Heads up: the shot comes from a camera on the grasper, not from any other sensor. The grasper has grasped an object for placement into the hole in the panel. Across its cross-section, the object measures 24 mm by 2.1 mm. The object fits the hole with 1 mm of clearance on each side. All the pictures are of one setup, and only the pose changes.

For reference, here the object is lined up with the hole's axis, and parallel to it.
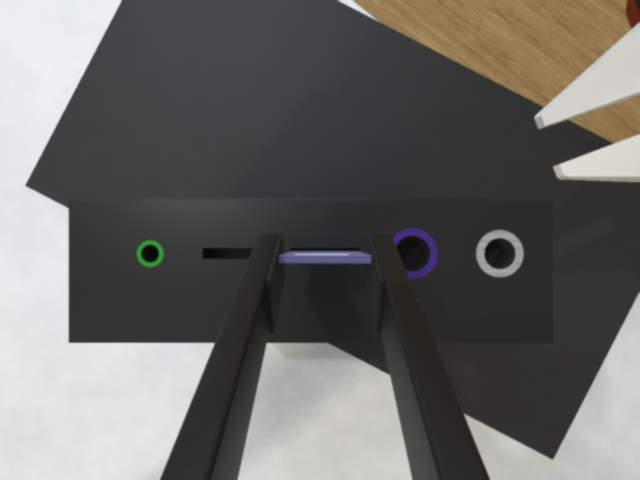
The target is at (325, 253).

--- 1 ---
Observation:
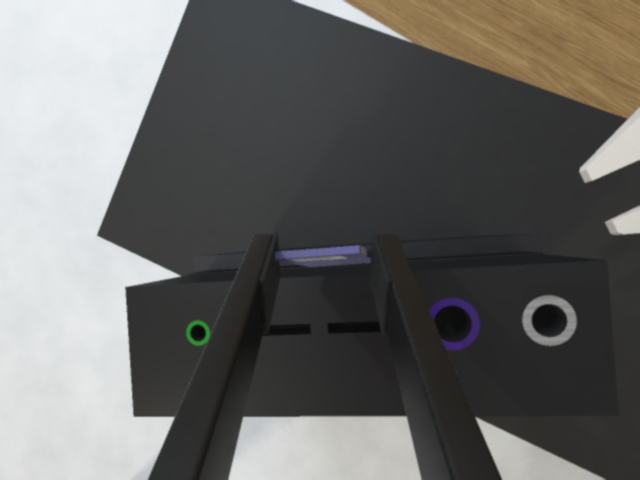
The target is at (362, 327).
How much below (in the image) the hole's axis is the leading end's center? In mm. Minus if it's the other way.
-25.2

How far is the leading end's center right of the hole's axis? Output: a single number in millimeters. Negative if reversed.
-5.7

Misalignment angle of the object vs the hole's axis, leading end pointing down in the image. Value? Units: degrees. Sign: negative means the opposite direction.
7

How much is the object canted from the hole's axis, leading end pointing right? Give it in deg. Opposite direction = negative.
8
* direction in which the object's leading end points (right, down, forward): [0.28, 0.12, 0.95]

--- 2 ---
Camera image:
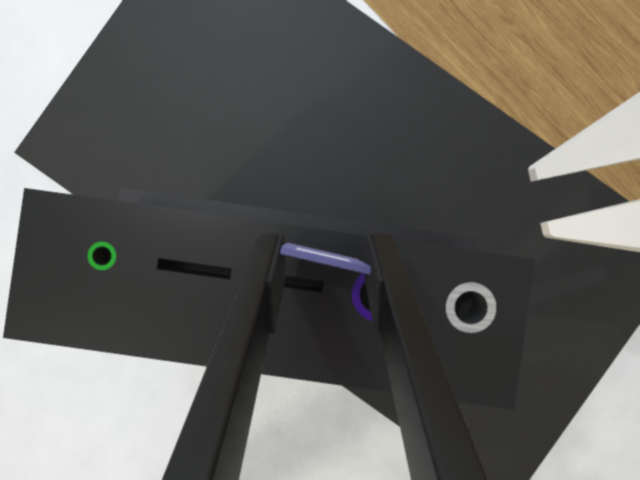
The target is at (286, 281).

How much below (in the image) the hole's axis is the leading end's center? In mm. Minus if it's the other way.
-9.8

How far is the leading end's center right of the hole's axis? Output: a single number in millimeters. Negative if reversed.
12.2

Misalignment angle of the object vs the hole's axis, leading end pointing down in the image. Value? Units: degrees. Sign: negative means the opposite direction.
-1

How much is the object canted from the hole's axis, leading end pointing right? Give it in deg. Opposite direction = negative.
-3
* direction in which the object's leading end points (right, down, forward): [-0.05, -0.01, 1.00]

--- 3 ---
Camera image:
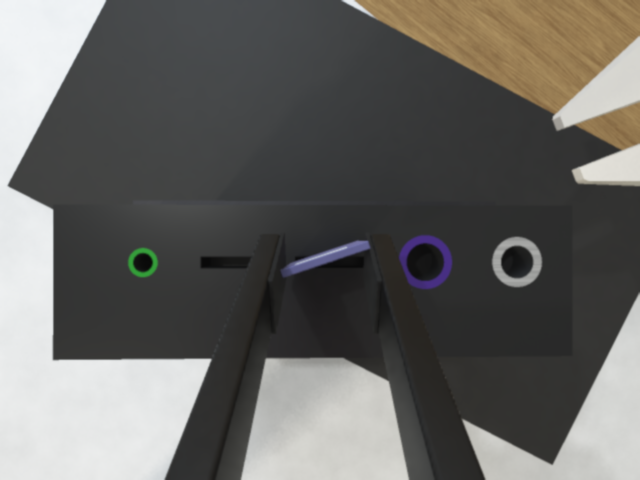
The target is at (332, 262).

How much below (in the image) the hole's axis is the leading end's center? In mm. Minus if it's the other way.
-2.7

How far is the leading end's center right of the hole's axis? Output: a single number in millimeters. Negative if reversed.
-2.6

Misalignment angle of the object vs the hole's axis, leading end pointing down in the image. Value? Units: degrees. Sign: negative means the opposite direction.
0

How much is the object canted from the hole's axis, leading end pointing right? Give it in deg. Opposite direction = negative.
1
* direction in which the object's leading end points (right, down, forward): [0.00, 0.00, 1.00]

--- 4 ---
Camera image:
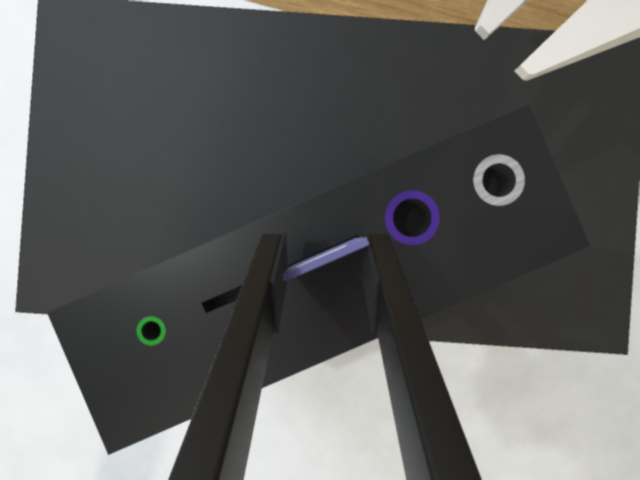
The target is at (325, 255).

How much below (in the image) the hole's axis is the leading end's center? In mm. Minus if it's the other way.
-0.2

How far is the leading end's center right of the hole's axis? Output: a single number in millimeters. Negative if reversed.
-0.1

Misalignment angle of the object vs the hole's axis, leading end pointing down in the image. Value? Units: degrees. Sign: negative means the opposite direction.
0

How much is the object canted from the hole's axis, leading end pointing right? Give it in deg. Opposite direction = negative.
0
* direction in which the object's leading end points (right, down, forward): [0.00, 0.00, 1.00]

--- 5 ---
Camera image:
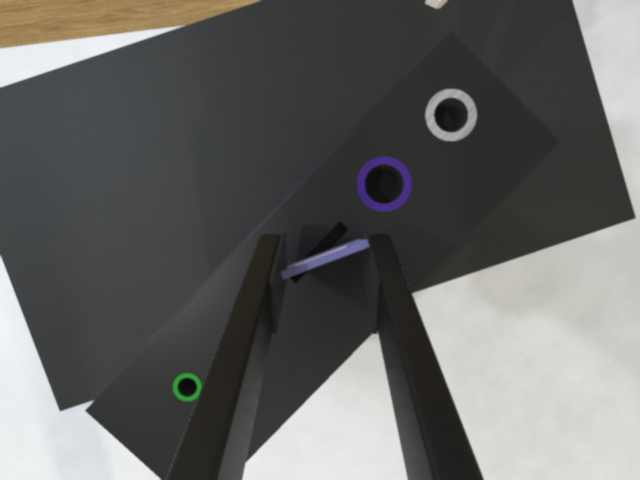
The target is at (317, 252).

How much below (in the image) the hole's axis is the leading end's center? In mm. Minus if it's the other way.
0.8

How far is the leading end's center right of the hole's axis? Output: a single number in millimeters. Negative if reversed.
2.4

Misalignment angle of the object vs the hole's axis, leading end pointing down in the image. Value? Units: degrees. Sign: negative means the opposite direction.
3

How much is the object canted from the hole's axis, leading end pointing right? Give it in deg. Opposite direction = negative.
1
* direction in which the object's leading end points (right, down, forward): [0.00, 0.00, 1.00]

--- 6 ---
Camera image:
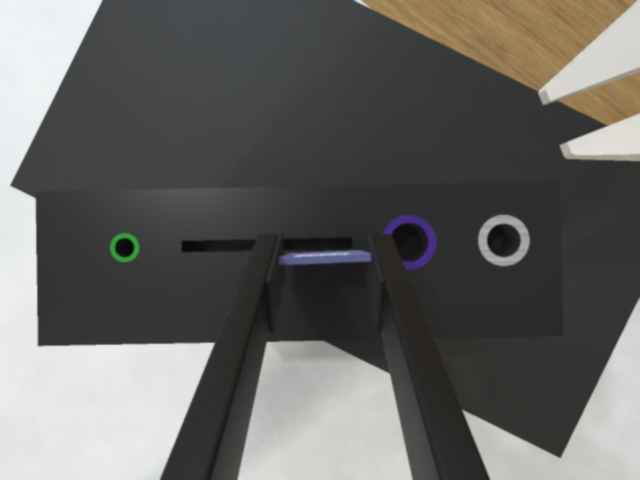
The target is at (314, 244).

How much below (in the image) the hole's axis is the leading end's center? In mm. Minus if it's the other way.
3.7

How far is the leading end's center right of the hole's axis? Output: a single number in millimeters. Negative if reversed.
3.7

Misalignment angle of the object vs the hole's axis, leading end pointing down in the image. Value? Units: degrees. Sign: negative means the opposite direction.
0

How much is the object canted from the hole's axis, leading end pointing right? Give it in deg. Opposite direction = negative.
0
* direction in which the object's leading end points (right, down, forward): [0.00, 0.00, 1.00]

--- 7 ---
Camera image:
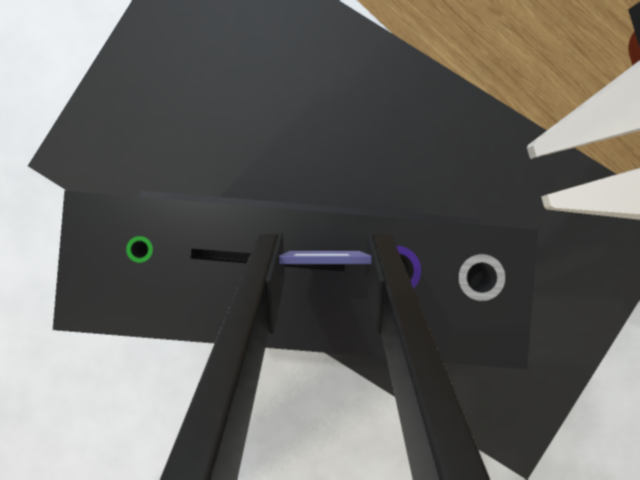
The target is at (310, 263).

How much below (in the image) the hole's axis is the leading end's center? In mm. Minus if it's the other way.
-4.0

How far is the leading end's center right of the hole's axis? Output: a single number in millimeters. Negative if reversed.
5.3

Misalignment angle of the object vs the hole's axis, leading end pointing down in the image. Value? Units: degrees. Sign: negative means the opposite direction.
-1

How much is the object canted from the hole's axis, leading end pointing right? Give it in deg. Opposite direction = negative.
0
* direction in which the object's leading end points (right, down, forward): [-0.01, -0.01, 1.00]
